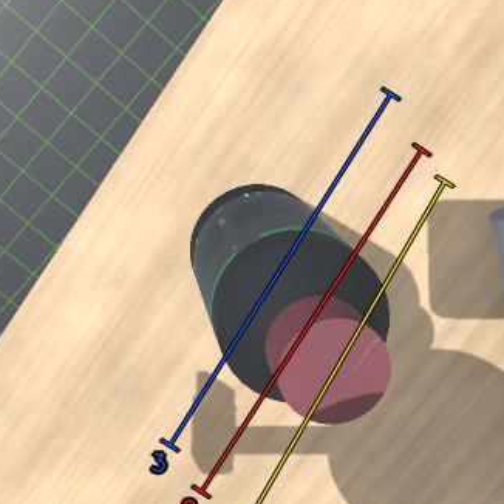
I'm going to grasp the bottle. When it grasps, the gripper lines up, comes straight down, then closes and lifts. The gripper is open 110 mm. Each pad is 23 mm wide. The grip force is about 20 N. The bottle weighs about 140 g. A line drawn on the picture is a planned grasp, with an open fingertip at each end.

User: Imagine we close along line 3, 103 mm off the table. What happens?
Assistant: It slips out as the fingers close.
